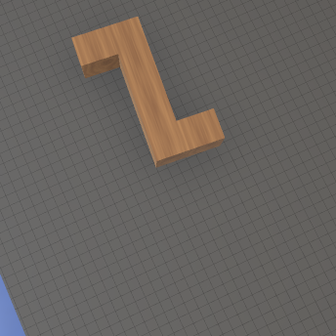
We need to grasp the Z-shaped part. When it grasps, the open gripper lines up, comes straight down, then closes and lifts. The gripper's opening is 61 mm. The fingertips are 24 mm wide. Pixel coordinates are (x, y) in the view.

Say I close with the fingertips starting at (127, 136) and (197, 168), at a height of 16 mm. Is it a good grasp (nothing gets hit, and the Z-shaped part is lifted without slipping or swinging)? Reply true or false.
false
